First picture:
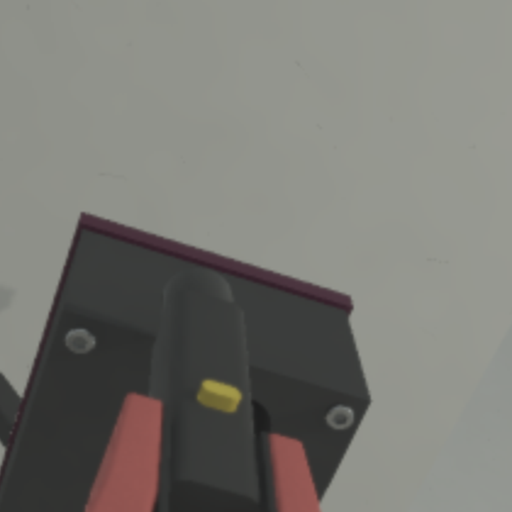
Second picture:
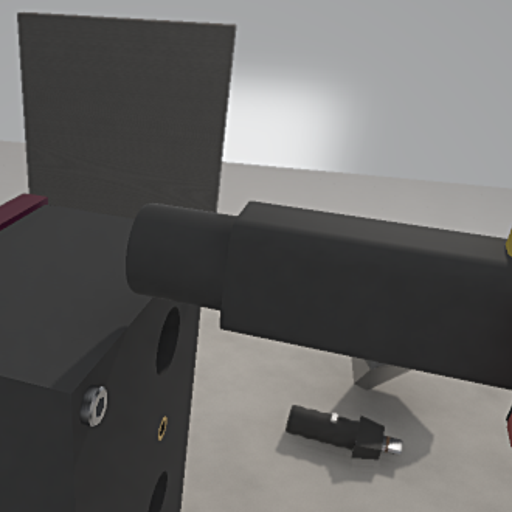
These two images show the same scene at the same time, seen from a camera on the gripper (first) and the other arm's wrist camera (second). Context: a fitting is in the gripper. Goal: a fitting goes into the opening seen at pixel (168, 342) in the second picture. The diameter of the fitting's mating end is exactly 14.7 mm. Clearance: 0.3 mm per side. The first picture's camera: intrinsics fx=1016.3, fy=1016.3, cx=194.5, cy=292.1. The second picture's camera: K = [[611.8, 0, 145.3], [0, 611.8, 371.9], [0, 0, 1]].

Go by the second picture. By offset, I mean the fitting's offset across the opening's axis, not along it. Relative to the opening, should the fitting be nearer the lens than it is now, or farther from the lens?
Farther
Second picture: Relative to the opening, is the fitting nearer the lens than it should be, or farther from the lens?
Nearer
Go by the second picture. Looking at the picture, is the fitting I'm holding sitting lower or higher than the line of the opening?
higher
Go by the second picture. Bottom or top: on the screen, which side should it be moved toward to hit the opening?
bottom
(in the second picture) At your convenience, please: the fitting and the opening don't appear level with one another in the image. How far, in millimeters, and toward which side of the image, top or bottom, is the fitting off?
Toward the top, 15.7 mm
